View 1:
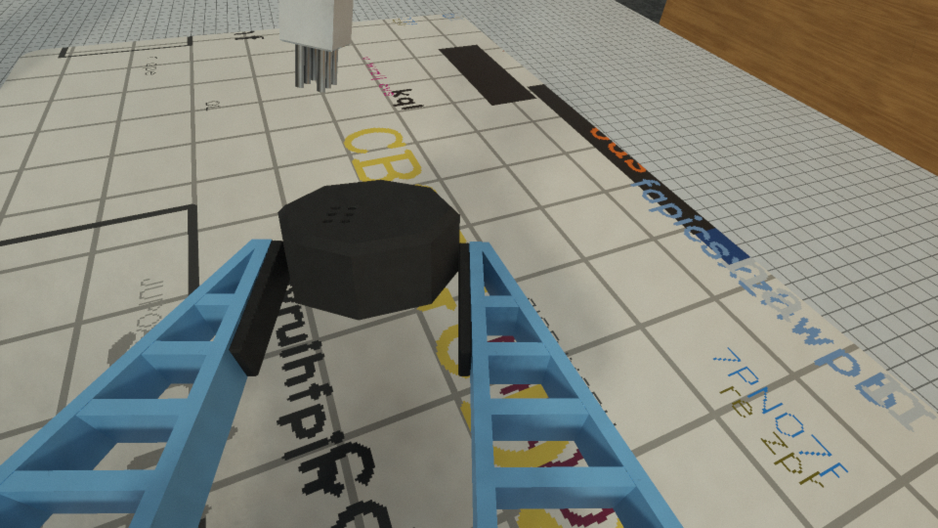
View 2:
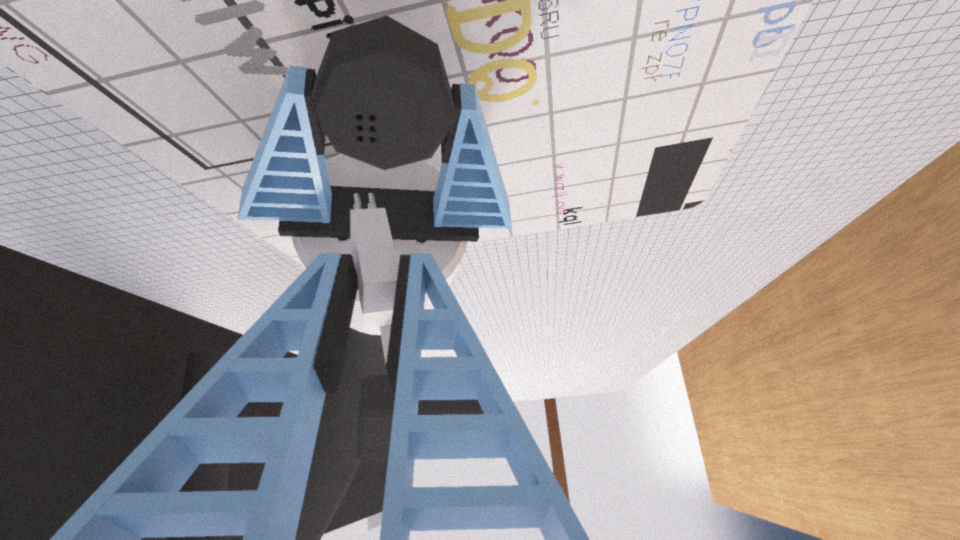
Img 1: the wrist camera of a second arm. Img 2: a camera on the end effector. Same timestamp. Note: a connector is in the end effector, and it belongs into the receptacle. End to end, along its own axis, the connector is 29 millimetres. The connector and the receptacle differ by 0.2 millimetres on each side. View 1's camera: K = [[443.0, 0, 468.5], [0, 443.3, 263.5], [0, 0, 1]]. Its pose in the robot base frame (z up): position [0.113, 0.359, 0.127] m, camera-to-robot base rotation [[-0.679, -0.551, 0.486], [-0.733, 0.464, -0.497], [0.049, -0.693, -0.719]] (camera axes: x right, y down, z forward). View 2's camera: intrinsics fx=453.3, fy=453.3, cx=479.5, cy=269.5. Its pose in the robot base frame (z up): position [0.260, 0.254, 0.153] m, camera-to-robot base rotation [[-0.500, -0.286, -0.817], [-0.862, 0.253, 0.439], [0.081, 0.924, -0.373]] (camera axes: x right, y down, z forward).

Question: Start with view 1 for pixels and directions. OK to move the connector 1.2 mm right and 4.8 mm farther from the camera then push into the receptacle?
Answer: No. Tilt the connector's rear end 8.7° left and 5.1° farther from the camera, pivoting on its tip. Roll it 2.7° counterclockwise, as seen from its rear end. Then make that move, and slide it straight in.
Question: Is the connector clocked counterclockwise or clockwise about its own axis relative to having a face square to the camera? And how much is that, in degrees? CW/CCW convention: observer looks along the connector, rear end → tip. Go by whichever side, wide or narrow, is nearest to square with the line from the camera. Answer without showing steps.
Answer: Clockwise, 17.2°
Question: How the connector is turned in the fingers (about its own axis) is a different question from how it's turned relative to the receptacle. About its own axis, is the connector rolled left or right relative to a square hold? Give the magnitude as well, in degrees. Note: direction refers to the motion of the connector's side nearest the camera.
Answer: Left, 11.3°
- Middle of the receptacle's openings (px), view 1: [340, 214]
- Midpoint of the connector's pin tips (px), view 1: [316, 85]
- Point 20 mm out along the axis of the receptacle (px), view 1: [328, 115]
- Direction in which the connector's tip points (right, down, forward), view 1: [-0.20, 0.83, 0.51]
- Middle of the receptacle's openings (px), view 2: [366, 128]
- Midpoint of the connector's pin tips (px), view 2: [363, 205]
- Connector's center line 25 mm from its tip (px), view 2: [378, 284]
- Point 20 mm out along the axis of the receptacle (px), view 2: [363, 174]
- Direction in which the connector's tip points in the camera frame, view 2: [-0.28, -0.79, 0.54]
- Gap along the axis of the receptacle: 26.0 mm
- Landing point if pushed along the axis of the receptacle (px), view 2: [366, 143]
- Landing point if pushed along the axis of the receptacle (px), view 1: [335, 223]
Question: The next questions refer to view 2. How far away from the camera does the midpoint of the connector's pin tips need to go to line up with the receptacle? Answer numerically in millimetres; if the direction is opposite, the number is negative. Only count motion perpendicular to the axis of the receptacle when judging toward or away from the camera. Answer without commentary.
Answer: -4.9
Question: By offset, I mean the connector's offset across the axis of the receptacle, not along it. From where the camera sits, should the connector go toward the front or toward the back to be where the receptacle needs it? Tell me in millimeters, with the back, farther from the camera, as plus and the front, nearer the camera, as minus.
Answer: -4.9 mm
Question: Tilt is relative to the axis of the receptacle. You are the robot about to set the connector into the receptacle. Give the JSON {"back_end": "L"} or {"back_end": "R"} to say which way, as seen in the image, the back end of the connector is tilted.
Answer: {"back_end": "R"}
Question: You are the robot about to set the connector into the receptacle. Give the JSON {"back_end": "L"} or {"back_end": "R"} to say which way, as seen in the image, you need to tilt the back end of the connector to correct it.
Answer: {"back_end": "L"}
